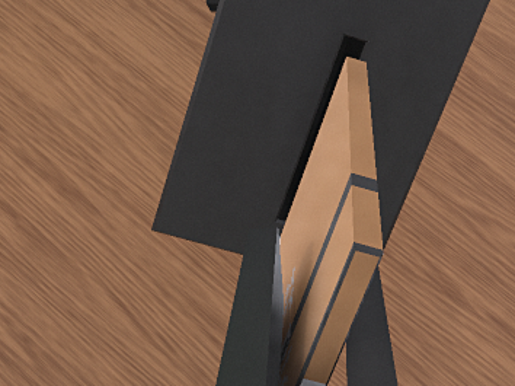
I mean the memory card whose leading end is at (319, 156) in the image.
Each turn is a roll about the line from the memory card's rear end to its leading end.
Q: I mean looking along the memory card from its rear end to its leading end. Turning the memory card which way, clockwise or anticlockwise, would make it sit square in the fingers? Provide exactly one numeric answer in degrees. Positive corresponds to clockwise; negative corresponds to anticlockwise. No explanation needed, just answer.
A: -20

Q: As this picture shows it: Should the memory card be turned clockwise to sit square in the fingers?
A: No

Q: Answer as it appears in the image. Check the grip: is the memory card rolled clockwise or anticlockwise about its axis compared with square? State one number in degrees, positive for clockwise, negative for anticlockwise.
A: +20
